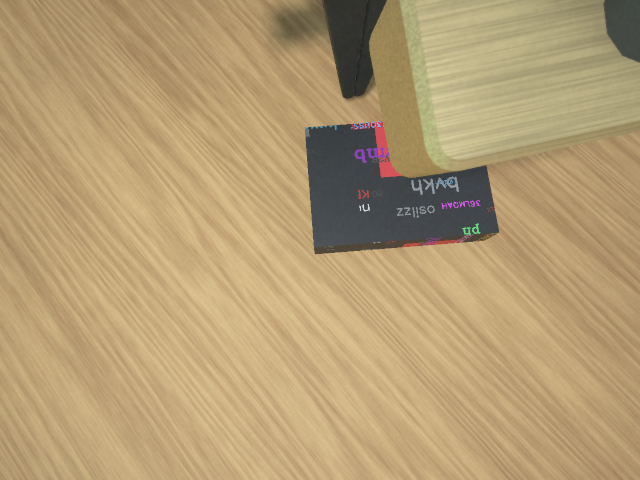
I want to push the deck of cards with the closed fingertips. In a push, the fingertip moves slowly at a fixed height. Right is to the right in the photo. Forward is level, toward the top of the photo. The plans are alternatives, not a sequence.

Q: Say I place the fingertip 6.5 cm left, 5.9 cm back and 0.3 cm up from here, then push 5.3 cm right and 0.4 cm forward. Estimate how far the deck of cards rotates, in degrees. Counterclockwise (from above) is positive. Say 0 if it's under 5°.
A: 0

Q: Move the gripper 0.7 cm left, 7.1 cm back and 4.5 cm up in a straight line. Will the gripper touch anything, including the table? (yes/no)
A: no

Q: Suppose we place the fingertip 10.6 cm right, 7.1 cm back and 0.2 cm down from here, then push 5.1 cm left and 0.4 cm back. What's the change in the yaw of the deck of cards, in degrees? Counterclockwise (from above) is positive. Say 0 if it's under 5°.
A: -9

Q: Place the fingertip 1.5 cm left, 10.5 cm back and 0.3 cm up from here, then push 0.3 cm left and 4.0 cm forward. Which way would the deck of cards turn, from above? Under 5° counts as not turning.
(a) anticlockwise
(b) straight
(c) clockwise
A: c

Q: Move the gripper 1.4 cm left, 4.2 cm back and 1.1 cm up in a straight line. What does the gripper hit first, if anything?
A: The deck of cards

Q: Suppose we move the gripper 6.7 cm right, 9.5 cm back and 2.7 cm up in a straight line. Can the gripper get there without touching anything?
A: No
